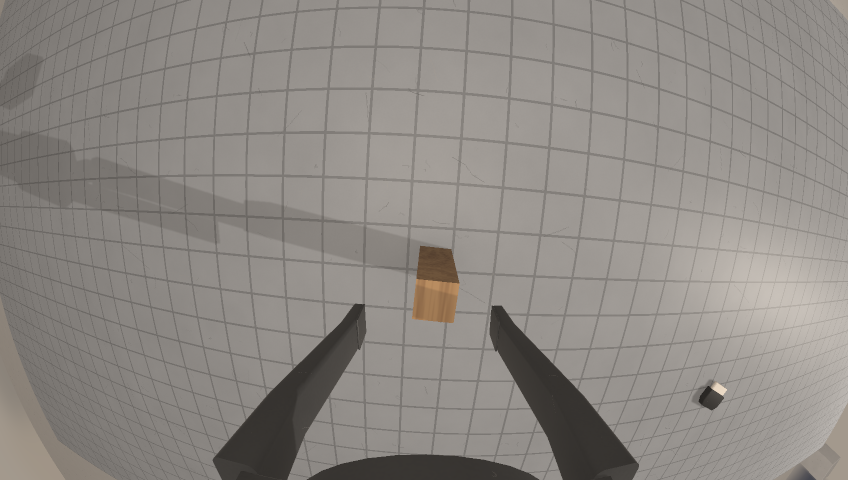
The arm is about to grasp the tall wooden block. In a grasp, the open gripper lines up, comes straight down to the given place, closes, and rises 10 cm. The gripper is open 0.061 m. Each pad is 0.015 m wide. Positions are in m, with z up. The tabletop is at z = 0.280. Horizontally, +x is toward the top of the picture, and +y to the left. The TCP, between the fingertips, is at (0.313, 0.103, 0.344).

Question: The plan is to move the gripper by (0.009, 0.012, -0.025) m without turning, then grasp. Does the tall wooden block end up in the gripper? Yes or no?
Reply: Yes
